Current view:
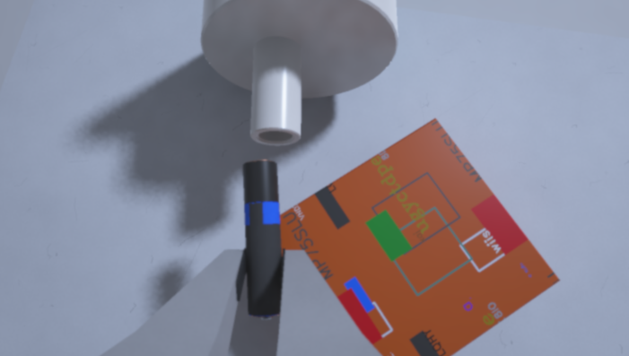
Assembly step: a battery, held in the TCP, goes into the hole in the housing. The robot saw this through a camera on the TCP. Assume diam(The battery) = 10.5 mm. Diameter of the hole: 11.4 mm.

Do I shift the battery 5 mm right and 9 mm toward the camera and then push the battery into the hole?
No. That move goes the wrong way. Swing the battery's tail end 4.1° left and 3.9° toward the camera, pivoting on its tip. Move the battery 5 mm right and 9 mm away from the camera. Then push it straight in.
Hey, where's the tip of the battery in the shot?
(259, 163)
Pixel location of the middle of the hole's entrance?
(275, 137)
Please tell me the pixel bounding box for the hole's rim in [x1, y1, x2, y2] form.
[258, 131, 292, 143]
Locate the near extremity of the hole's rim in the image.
(276, 131)
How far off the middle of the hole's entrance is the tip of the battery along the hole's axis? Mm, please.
12 mm
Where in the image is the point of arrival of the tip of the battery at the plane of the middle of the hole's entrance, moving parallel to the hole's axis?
(261, 127)
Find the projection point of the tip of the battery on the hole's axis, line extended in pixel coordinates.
(274, 171)
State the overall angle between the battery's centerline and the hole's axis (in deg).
5.7°
